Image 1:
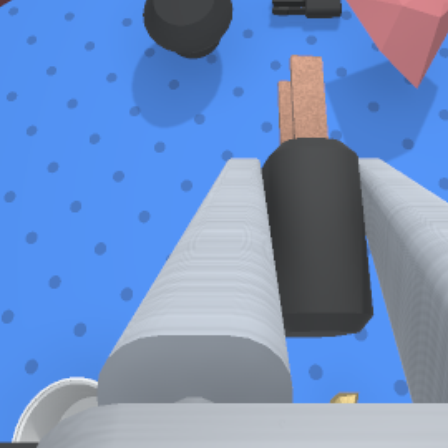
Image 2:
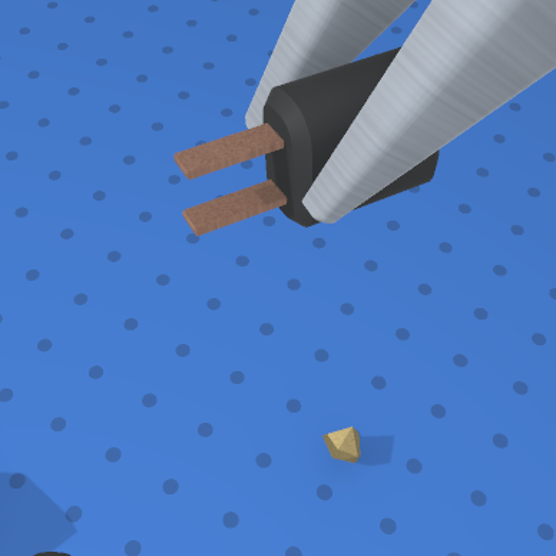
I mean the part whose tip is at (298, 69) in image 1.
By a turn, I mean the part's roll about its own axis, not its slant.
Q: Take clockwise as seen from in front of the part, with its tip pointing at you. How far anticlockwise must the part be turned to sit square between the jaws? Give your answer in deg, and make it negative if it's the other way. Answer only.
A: -7
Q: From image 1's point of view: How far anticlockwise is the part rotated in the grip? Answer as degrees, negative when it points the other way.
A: -7
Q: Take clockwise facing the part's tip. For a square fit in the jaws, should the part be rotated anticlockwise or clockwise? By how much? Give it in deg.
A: Clockwise, 7 deg
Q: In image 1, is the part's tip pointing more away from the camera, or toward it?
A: Away
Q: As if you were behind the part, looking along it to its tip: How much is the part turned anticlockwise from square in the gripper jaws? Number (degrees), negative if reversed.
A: -7
